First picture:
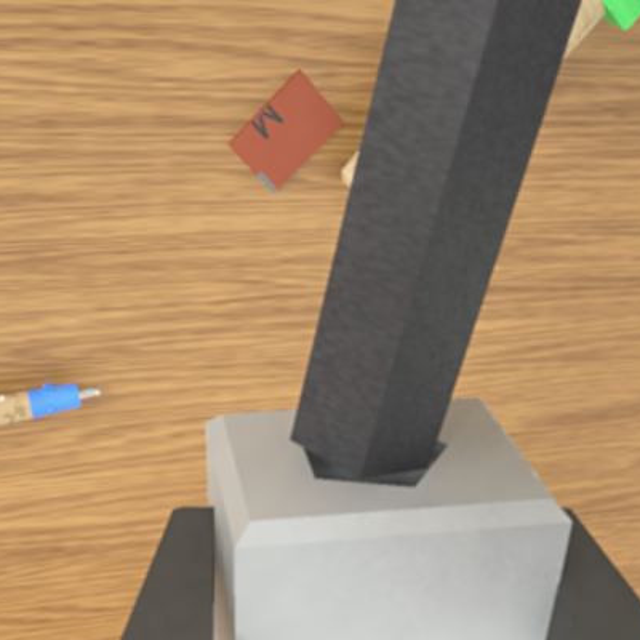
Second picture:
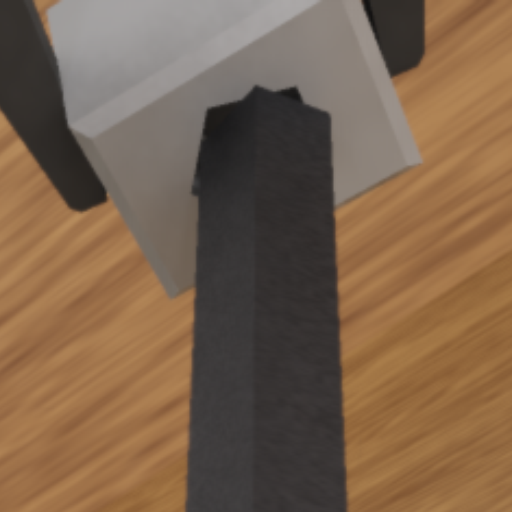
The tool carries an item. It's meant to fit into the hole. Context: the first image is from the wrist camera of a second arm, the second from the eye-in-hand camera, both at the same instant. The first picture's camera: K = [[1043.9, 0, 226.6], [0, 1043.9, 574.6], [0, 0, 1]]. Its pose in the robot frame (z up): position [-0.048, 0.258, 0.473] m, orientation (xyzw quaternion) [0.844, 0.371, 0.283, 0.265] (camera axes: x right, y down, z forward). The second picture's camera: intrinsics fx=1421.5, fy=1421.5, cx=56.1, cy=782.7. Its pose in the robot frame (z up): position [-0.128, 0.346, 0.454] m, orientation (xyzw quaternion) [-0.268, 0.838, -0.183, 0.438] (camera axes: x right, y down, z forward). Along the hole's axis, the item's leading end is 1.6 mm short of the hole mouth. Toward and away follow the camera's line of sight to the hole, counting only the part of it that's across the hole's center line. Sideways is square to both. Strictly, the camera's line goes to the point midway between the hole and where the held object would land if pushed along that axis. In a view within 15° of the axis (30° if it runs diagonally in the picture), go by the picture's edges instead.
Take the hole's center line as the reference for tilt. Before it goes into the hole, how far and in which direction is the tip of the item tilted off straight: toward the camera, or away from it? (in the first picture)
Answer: 2.7° toward the camera

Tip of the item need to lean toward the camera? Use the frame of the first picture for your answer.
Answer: No

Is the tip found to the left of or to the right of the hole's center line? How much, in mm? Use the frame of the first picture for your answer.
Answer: 1.4 mm left

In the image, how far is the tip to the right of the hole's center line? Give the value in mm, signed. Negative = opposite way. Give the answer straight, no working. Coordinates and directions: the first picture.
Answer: -1.4

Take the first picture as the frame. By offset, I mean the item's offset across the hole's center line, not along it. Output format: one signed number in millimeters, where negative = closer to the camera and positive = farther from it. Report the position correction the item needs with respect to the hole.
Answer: 1.6

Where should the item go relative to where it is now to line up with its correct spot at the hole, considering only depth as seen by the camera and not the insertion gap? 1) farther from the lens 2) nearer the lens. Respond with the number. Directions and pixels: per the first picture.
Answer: 1

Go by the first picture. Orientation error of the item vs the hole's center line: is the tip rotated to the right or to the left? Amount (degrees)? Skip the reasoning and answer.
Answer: 10.7 deg left

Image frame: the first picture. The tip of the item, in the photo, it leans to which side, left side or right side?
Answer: left
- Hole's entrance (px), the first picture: (370, 450)
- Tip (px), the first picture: (358, 444)
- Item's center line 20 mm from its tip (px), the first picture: (403, 286)
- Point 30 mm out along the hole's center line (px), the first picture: (388, 203)
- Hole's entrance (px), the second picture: (257, 155)
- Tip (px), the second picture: (268, 147)
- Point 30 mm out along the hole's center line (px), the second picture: (301, 280)
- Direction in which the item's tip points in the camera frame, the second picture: [0.08, -0.83, 0.55]
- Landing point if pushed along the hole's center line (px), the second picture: (266, 141)
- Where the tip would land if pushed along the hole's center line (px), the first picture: (357, 456)
